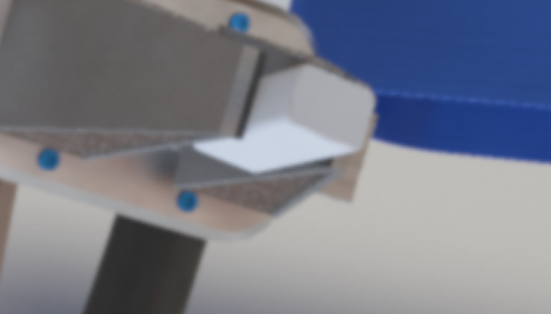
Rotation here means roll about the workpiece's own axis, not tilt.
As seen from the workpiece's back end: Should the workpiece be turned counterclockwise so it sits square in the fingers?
no
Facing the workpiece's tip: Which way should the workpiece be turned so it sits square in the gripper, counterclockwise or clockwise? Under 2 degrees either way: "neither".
counterclockwise
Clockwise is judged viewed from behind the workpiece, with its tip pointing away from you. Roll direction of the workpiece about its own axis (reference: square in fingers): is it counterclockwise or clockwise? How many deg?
5 degrees counterclockwise
